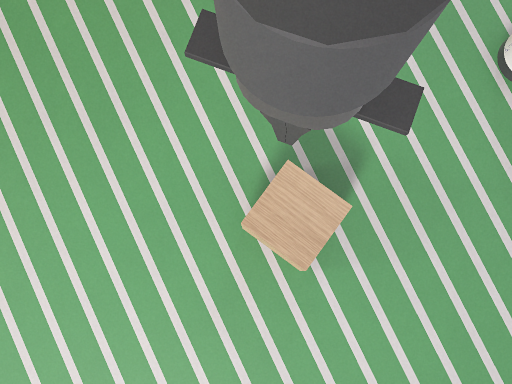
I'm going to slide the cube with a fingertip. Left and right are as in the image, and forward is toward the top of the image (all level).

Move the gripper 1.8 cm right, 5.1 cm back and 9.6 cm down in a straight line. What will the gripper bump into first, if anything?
The cube
